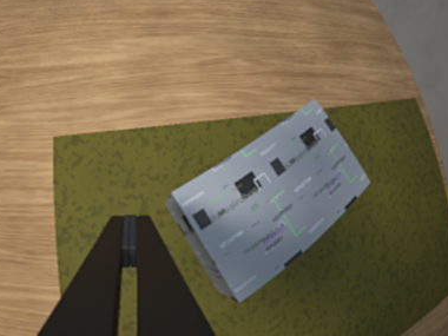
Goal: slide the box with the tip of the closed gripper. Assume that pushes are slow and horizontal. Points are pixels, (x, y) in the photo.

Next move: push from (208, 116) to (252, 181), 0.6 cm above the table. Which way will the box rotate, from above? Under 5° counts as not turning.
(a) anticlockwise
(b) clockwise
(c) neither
c
